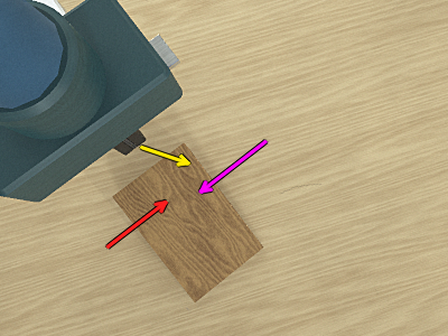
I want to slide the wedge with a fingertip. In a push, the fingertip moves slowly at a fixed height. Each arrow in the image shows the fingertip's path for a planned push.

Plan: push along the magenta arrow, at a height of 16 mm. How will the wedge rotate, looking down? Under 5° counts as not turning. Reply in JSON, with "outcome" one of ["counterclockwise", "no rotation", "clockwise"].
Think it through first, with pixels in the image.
The push goes from [265, 141] to [201, 191].
In the image, it goes mostly left.
The center of mass is at [180, 209].
The push's line passes through the center of mass.
Pushing left, through the center of mass, slides it with almost no turn.
Answer: {"outcome": "no rotation"}
